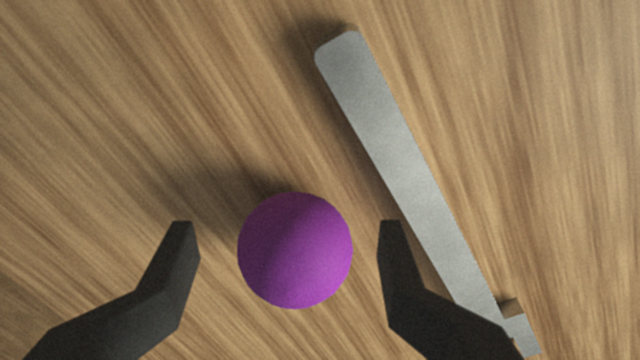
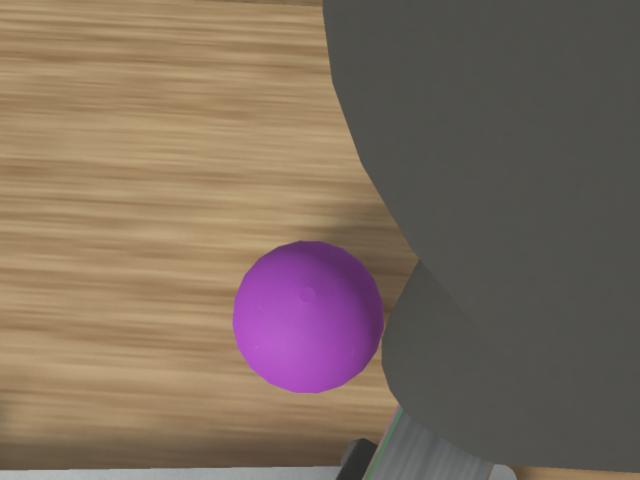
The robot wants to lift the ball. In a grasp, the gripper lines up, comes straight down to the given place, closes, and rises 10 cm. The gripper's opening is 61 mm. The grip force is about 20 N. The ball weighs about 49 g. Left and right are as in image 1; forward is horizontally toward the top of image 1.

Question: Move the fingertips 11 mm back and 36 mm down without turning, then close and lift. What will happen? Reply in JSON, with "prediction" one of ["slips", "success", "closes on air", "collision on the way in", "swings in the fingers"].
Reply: {"prediction": "slips"}

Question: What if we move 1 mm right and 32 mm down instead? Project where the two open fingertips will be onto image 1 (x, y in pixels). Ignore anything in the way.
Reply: [219, 186] and [370, 186]

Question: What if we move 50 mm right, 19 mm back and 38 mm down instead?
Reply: [338, 213] and [476, 212]

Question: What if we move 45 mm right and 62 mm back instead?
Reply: [328, 349] and [471, 348]

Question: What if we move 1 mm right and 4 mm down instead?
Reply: [201, 232] and [378, 231]
